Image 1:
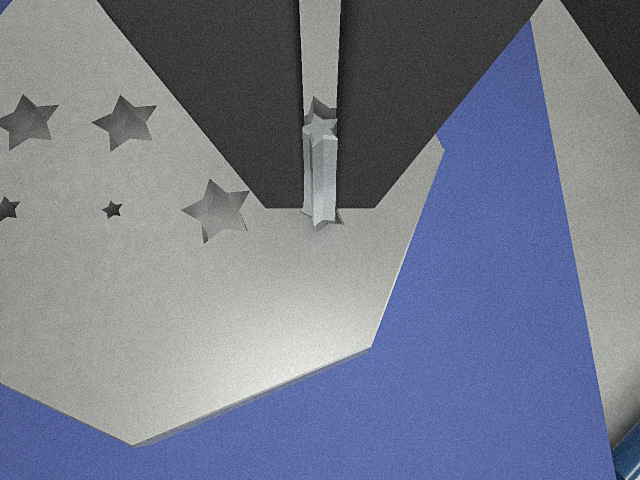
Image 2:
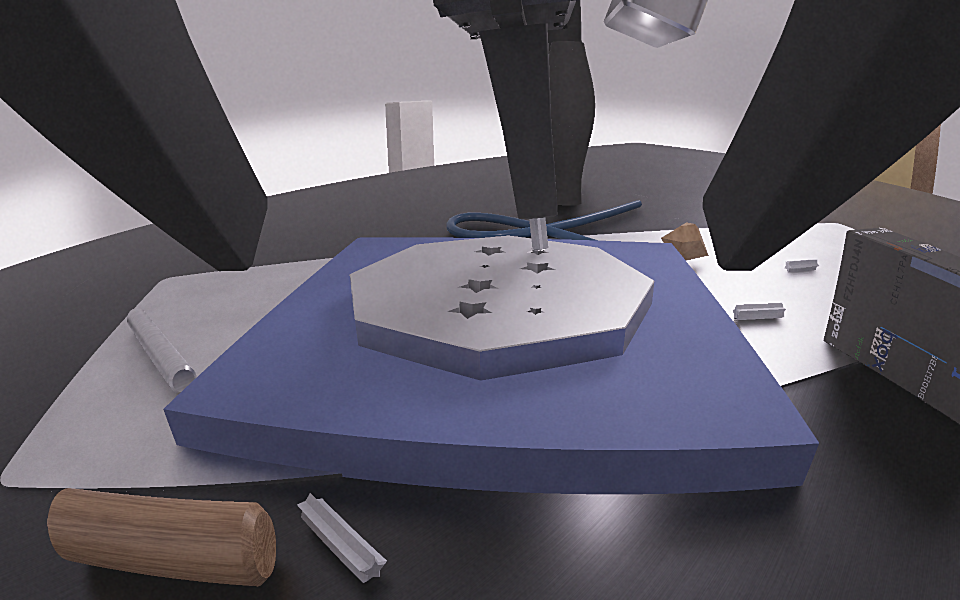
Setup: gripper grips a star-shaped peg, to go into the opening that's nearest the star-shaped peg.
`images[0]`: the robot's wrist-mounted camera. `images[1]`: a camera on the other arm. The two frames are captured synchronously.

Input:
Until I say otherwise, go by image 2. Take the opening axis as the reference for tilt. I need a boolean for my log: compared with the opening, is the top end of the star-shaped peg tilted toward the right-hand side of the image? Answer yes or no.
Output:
no

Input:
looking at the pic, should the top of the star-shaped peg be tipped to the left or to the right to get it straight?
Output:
right

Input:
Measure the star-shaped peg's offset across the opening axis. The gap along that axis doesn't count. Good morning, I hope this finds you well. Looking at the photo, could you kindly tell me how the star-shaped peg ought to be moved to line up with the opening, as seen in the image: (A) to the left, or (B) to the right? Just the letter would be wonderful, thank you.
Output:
A

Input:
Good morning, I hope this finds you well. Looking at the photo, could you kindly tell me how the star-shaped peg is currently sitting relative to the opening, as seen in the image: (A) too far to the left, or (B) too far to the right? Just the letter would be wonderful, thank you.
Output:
B

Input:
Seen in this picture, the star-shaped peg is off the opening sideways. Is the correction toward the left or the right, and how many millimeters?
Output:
Toward the left, 1.2 mm

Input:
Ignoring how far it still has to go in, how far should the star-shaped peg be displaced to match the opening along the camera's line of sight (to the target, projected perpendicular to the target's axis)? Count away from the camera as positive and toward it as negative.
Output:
+1.0 mm

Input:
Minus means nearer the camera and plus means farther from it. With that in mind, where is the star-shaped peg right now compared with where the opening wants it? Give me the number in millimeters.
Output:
-1.0 mm

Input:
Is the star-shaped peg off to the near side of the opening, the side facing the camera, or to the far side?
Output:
near
